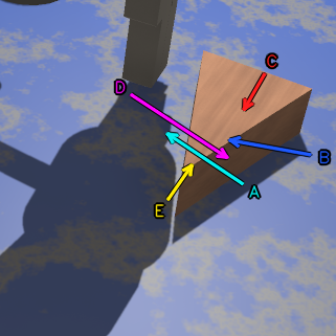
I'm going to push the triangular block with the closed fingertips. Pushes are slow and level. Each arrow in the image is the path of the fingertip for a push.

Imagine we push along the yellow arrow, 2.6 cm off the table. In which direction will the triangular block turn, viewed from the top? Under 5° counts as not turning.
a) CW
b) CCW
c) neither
c
